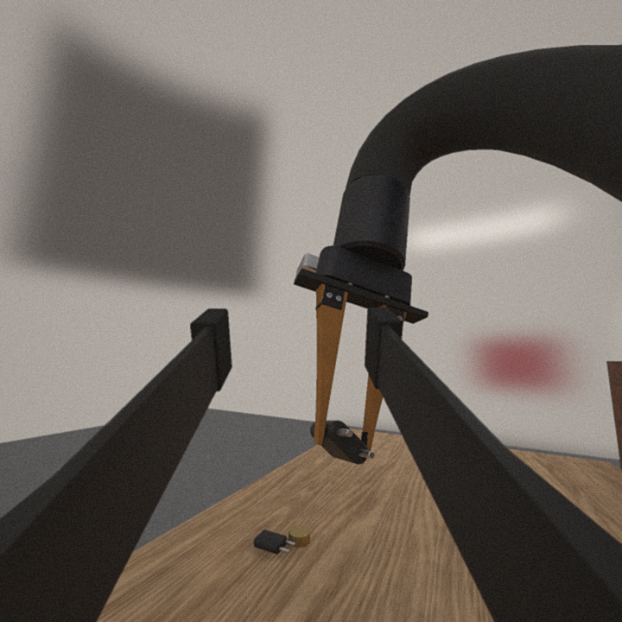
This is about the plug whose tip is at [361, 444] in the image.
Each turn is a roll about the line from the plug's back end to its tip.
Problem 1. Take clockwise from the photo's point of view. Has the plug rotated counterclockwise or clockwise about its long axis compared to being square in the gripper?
clockwise
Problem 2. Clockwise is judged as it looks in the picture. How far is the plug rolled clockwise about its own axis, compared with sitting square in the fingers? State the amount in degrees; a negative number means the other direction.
30.6
